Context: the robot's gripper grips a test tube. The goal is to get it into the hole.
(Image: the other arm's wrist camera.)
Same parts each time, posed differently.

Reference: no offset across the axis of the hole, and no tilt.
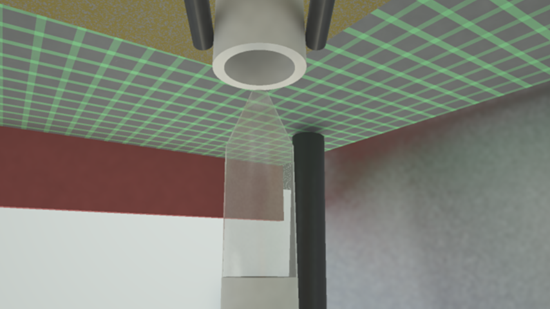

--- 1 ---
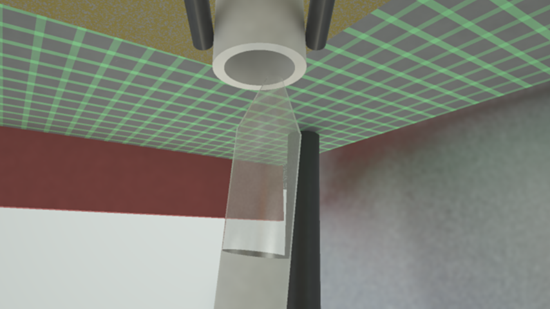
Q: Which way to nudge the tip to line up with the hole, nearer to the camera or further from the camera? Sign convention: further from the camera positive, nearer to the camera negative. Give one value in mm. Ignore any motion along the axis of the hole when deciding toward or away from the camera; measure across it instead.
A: -1.0
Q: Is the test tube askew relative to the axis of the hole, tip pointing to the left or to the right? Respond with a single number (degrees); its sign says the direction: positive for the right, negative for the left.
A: +6
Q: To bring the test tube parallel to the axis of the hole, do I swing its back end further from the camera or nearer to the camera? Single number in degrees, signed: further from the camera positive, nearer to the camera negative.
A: -6
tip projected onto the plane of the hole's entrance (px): [274, 70]

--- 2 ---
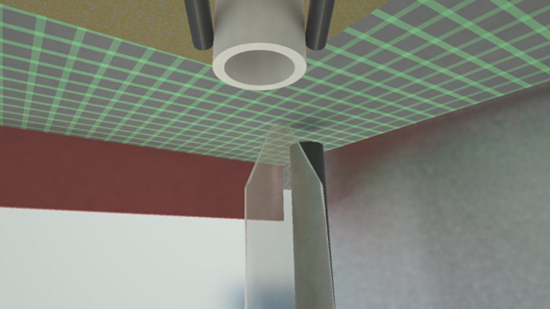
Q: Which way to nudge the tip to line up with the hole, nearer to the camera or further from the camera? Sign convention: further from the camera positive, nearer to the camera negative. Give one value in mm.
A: +8.3
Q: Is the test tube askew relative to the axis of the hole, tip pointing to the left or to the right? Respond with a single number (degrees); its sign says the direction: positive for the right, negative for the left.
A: -1
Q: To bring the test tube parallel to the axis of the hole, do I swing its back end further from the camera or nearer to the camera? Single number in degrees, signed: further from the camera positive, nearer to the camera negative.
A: +6
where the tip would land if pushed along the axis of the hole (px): [278, 55]

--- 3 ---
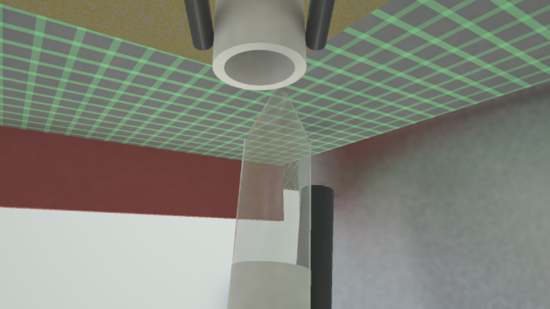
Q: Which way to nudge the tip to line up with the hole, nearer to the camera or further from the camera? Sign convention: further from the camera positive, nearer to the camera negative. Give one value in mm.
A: -4.4
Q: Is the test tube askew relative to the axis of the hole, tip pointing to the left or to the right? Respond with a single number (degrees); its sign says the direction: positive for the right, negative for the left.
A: +4
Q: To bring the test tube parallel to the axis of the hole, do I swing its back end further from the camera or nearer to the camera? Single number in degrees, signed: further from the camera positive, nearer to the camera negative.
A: +10
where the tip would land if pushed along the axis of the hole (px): [279, 75]
